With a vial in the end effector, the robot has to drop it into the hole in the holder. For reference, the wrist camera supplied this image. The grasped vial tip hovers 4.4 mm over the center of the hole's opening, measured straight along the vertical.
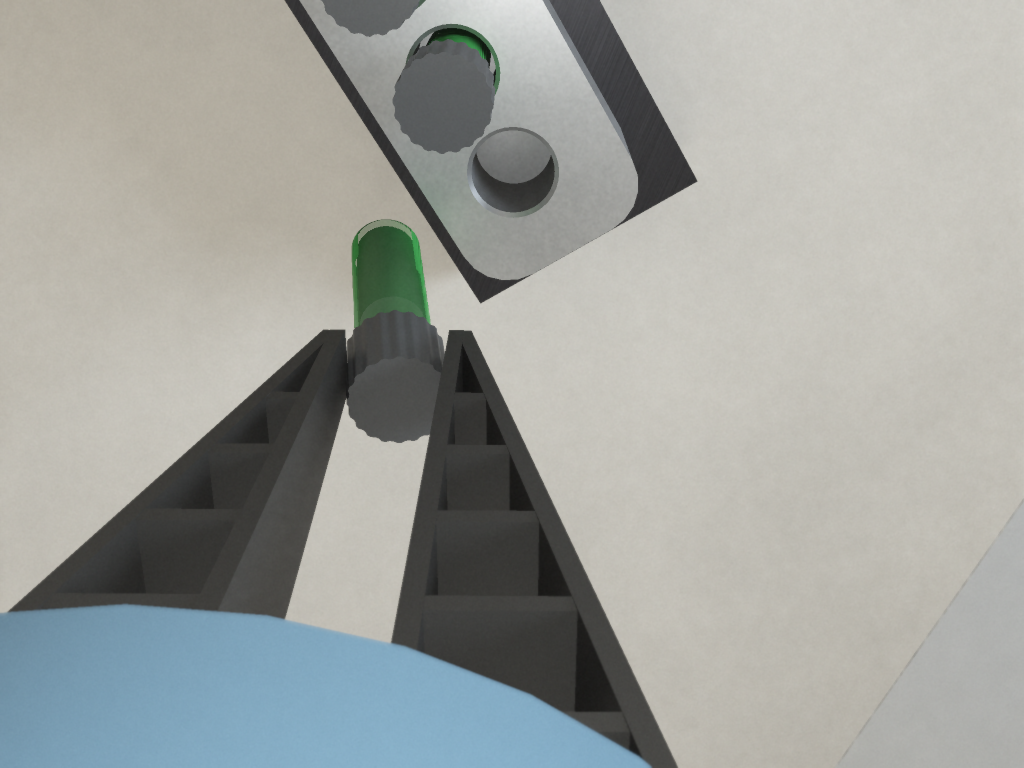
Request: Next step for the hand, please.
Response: Swing the vial's back end 10° left and 8° closer to the camera, pivoting on its tip. Move the vial 19 mm right and 16 mm closer to the camera. Then slide it straight in.
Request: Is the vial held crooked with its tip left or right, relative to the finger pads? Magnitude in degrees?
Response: 8° left
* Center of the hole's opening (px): (513, 173)
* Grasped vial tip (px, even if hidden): (385, 247)
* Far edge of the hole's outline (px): (504, 212)
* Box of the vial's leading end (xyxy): [354, 219, 416, 274]
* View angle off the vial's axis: 27°
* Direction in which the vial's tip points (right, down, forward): [-0.13, -0.56, 0.82]
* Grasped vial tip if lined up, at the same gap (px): (512, 179)
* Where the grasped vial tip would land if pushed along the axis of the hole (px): (388, 239)
